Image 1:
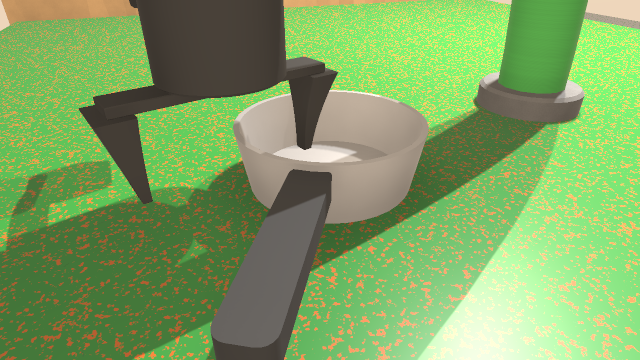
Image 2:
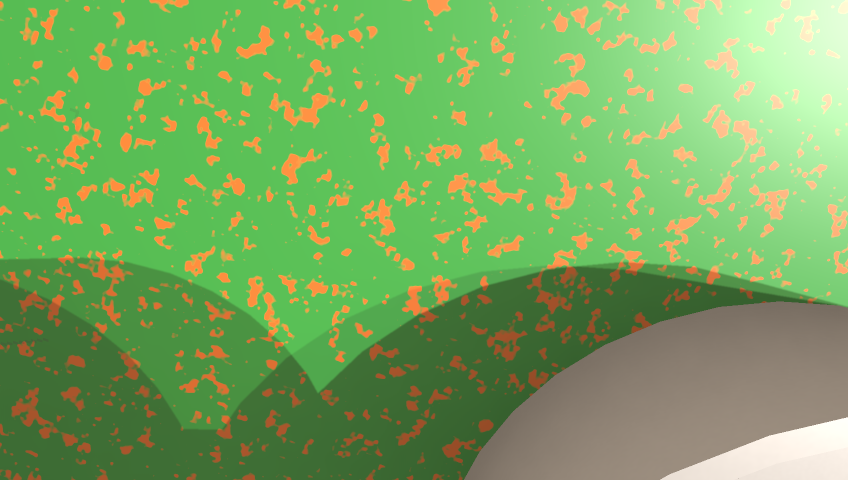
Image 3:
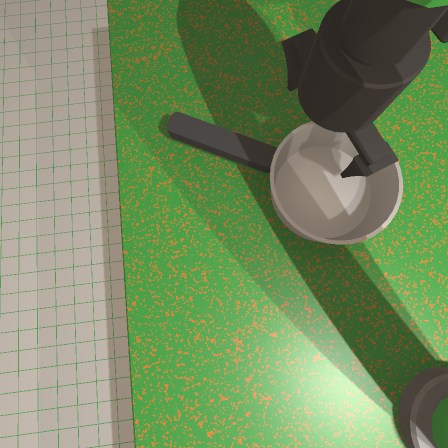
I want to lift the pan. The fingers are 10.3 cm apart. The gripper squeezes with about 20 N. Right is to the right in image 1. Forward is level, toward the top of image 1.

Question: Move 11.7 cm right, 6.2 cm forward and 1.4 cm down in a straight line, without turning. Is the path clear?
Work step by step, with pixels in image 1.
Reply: Path of the gripper's tip: (233, 170) to (403, 147)
Height above the table: 1.4 cm to 0.0 cm
After 4.3 cm, a finger hits the pan at (361, 94).
Answer: No.
